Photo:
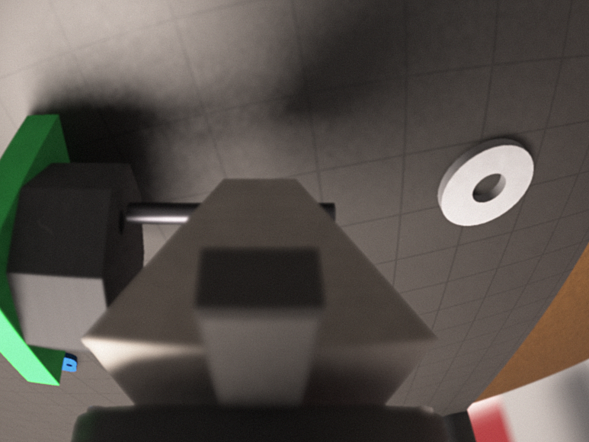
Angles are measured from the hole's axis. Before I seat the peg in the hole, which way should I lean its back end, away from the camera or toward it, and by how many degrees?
Away from the camera, by 6 degrees.

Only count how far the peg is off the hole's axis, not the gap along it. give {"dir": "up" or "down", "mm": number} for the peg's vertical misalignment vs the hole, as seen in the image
{"dir": "up", "mm": 2.3}

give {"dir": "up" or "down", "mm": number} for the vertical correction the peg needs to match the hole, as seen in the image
{"dir": "down", "mm": 2.3}
